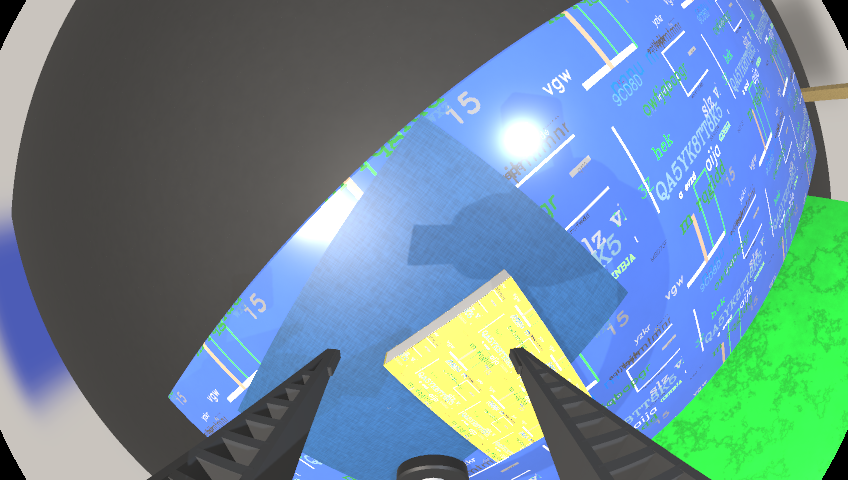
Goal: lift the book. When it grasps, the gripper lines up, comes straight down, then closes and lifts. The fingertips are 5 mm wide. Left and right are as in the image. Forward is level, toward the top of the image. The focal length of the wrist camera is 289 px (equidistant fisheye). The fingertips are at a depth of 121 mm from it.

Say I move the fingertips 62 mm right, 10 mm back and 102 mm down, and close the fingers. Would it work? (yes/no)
no

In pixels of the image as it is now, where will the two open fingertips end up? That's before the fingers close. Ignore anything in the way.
(454, 295) and (545, 291)

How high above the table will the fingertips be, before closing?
13 mm

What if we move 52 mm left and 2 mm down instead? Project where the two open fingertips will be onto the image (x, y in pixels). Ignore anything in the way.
(247, 340) and (394, 353)

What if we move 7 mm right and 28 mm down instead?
(367, 326) and (508, 324)
